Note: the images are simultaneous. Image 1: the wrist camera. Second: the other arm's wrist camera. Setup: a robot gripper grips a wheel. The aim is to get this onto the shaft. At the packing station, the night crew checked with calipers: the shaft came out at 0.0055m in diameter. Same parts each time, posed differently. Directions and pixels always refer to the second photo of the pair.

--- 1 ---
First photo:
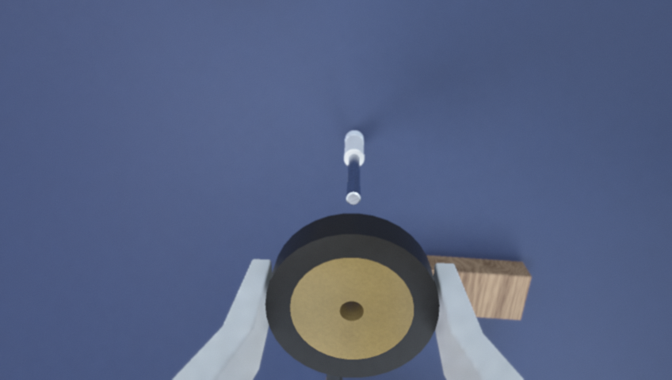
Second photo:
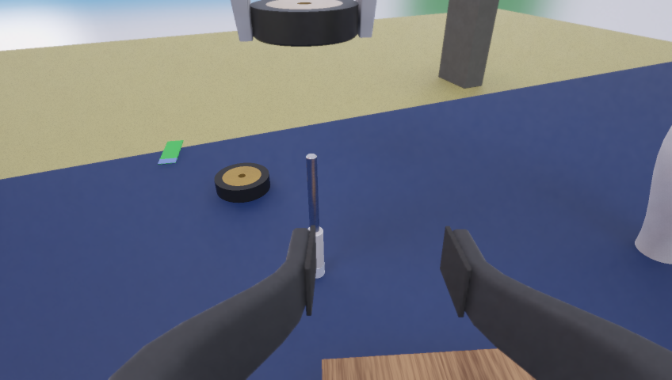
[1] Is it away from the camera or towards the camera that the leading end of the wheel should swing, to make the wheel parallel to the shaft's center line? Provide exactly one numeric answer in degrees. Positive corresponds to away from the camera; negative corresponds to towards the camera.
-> 0
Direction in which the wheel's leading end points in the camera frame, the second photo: [0.01, 0.84, 0.54]
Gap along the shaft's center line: 57 mm

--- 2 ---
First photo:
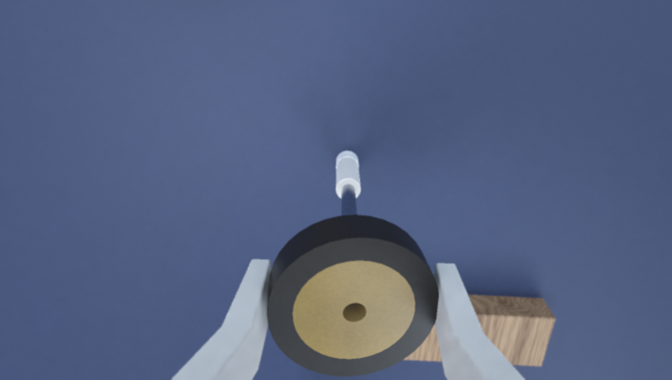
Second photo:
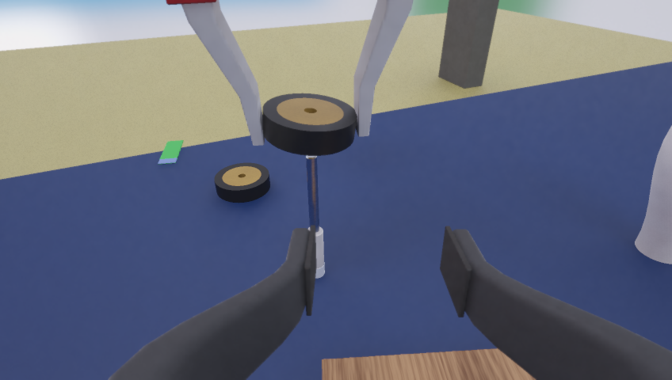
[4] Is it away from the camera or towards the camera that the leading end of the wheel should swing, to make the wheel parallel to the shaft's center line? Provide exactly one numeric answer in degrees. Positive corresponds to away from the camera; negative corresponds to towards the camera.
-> -2
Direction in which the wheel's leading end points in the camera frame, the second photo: [-0.10, 0.82, 0.56]
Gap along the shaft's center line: 13 mm
